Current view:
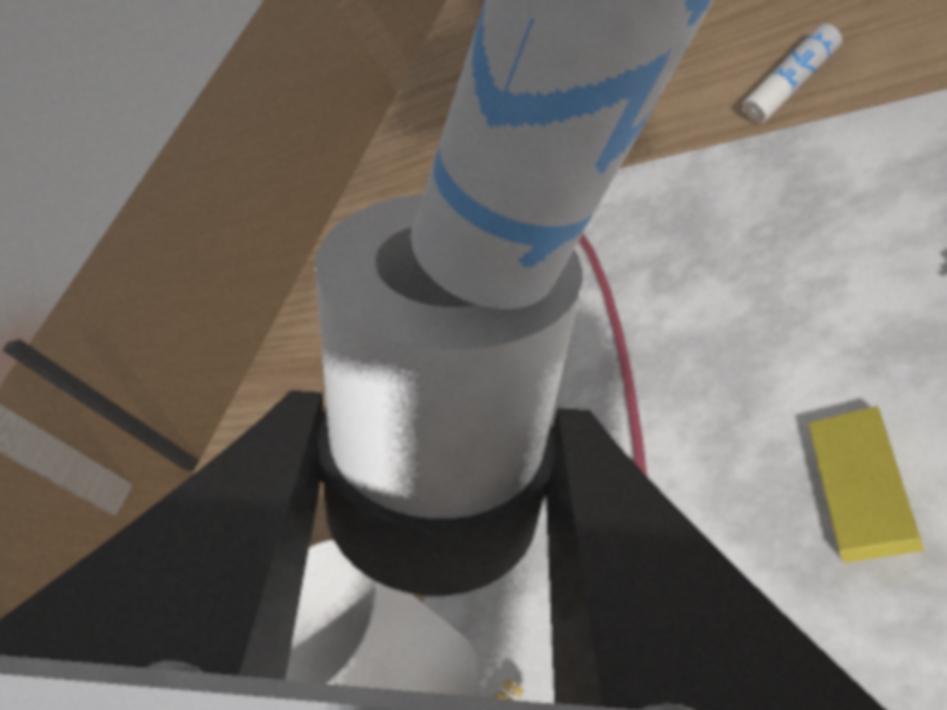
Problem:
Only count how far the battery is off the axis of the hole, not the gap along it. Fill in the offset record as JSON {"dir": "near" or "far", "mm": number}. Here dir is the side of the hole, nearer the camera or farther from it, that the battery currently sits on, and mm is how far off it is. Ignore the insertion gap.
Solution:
{"dir": "near", "mm": 3.3}
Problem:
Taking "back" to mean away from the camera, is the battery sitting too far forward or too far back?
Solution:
too far forward
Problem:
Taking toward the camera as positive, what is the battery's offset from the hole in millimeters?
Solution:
3.3 mm
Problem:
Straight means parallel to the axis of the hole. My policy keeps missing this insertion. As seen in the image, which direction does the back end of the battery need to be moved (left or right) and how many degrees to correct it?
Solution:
Left, 14 degrees
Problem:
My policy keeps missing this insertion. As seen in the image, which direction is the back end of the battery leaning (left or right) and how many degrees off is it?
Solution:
Right, 14 degrees
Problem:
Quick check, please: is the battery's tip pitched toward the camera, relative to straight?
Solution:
No
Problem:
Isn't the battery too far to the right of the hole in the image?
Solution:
Yes
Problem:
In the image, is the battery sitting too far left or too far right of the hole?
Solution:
Right
